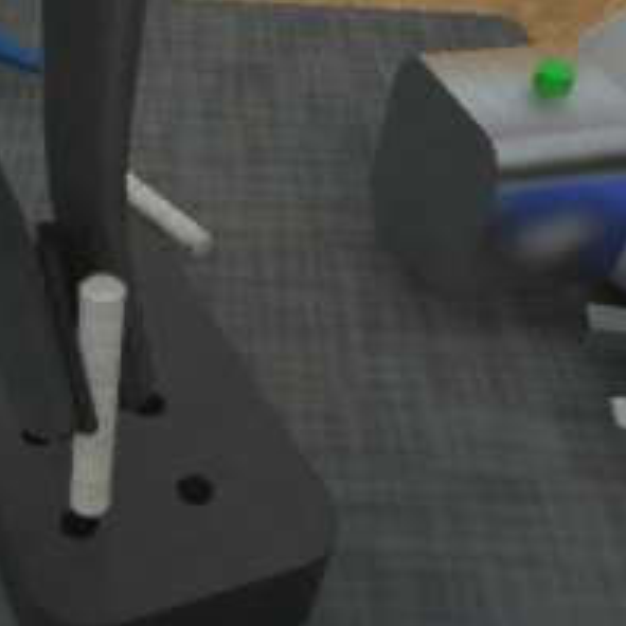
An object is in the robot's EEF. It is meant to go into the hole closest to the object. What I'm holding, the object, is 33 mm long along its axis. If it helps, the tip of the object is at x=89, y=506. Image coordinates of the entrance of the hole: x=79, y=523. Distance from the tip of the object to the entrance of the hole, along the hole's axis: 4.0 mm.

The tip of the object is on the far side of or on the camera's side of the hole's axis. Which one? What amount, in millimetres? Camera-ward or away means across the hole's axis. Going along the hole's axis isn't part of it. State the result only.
0 mm
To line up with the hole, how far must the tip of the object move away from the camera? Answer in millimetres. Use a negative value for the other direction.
0
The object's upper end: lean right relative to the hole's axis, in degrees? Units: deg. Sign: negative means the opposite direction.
+1
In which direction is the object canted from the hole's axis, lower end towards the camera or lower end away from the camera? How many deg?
towards, 6 degrees
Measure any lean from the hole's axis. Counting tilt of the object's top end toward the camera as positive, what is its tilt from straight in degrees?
-6°
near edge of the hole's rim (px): x=78, y=539
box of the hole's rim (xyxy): [59, 507, 98, 539]
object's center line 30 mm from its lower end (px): x=101, y=306
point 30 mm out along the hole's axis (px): x=84, y=352
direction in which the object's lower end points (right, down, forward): [-0.05, 0.78, 0.62]
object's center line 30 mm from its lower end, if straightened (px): x=97, y=327
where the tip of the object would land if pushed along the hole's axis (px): x=89, y=525
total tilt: 7 degrees
